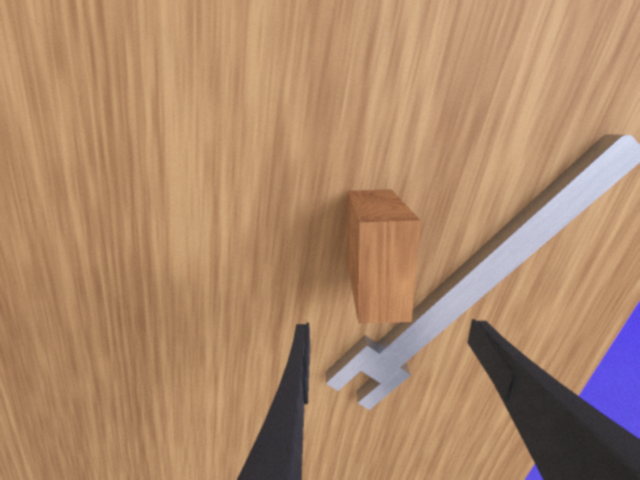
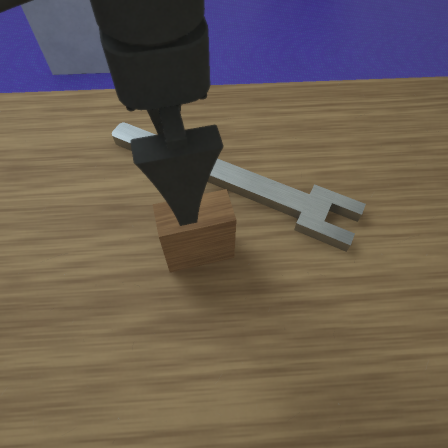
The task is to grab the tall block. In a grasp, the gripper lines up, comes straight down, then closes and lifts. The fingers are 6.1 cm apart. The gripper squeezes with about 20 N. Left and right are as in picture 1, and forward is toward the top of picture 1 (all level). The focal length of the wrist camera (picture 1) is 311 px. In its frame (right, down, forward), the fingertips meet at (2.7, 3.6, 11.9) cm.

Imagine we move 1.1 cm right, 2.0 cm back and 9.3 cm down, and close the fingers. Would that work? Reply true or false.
true

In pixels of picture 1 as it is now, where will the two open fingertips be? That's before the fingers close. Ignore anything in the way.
(330, 267) and (419, 265)

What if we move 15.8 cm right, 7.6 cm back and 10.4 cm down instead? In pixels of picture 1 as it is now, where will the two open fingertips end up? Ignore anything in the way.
(515, 324) and (593, 323)

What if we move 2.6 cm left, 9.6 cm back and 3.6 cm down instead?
(270, 422) and (370, 421)
